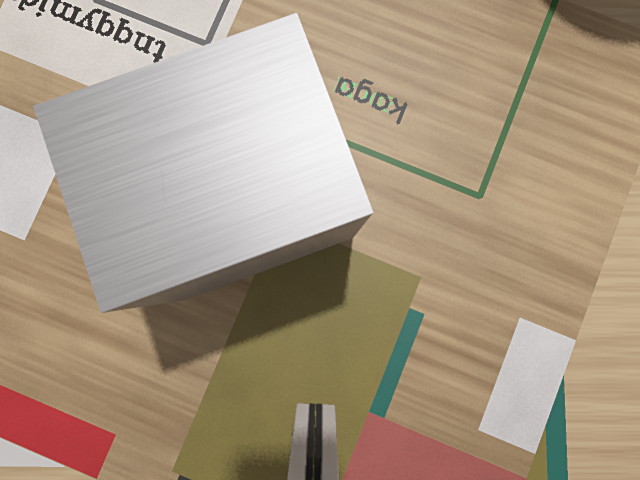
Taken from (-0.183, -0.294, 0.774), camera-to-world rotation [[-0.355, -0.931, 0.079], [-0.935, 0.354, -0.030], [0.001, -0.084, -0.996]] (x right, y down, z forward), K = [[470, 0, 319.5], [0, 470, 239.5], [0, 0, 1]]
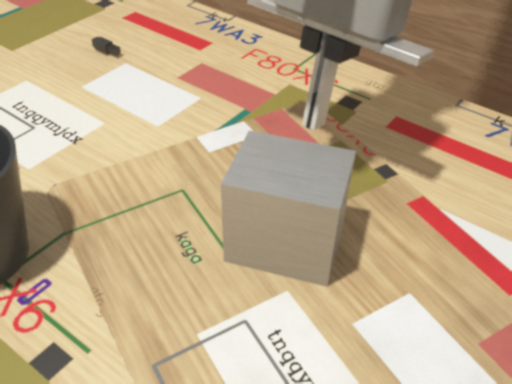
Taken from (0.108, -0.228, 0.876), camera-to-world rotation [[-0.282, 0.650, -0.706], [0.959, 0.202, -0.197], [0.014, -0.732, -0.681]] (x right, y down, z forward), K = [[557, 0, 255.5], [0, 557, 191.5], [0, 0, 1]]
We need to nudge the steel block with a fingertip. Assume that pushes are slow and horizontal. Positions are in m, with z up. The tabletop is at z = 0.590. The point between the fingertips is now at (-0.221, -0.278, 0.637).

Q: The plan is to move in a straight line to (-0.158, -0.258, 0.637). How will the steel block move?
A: It slides, and turns clockwise by about 25° (seen from above).

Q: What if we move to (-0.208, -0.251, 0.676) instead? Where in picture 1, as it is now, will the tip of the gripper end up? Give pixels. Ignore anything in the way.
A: (164, 478)

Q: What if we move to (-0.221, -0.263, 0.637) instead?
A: (265, 447)
